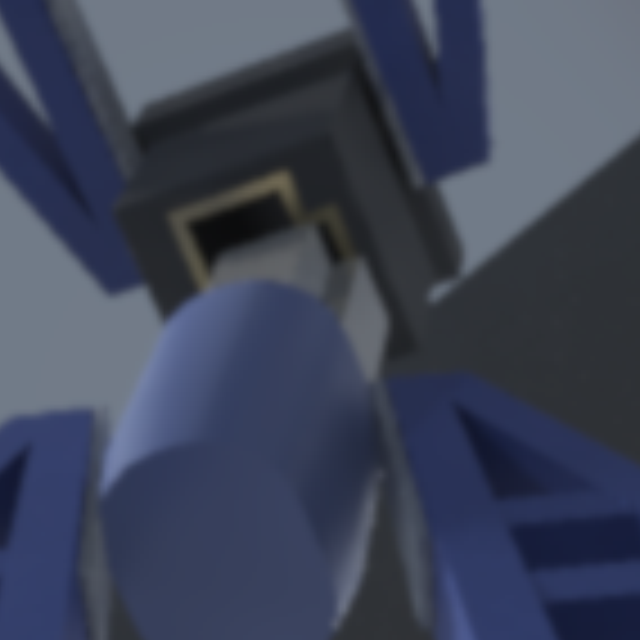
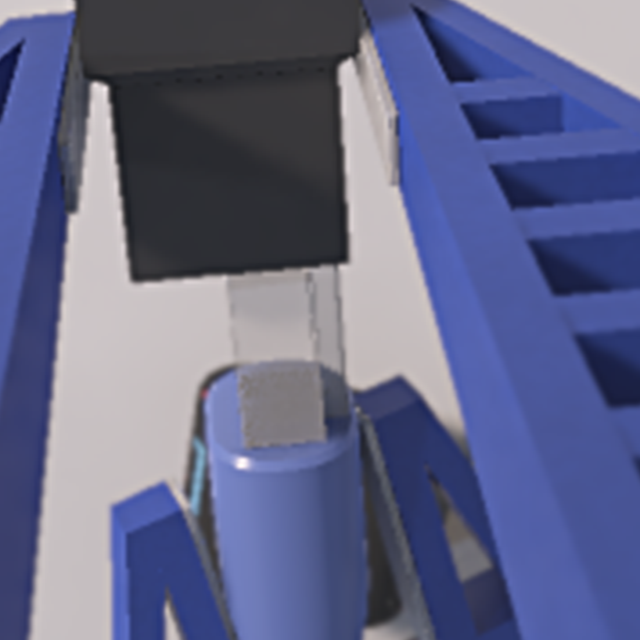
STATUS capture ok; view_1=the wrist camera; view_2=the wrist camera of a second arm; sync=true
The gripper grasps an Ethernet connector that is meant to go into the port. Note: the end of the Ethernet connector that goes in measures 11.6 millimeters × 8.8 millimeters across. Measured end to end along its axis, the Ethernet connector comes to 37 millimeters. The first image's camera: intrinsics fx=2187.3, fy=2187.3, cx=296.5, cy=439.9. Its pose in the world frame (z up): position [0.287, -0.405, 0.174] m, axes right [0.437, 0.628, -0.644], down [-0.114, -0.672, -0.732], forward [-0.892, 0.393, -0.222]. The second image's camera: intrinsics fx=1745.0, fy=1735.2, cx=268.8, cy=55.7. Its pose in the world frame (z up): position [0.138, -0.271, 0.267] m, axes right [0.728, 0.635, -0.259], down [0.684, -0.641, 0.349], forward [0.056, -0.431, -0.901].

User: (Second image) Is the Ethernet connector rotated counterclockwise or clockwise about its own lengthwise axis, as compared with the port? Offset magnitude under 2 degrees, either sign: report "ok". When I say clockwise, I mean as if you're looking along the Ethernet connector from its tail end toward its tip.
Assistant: ok
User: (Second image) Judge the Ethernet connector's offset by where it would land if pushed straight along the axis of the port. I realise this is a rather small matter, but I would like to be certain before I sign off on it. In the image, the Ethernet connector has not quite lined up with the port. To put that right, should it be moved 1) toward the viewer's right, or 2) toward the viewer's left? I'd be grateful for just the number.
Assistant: 2
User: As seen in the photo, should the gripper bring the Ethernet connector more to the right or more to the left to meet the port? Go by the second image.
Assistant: It should bring it more to the left.
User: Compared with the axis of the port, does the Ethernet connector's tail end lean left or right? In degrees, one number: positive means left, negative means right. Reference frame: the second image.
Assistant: -0.2
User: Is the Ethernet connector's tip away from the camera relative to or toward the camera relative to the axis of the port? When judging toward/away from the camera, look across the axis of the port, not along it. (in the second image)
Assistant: away
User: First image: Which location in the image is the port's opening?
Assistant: [265, 283]
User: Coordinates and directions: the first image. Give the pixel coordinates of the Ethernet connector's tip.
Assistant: [299, 313]
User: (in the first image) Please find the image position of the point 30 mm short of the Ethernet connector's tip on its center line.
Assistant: [237, 507]
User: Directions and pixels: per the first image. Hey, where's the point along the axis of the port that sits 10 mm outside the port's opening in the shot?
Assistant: [245, 336]
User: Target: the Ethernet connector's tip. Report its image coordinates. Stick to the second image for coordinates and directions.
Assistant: [266, 248]
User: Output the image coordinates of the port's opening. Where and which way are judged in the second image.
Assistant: [236, 225]
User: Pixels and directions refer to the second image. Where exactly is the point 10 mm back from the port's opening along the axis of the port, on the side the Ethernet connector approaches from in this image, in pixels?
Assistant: [246, 335]
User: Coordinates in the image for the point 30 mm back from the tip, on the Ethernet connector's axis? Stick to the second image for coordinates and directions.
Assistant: [292, 555]
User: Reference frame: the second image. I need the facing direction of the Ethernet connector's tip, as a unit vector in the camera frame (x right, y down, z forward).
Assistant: [-0.07, -0.93, -0.36]
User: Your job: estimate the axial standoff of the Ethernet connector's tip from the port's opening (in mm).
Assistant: 3.2 mm
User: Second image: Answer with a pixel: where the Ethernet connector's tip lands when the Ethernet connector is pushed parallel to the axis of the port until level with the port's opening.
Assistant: [263, 211]
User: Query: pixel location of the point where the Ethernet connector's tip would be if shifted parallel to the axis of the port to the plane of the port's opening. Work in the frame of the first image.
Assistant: [305, 296]
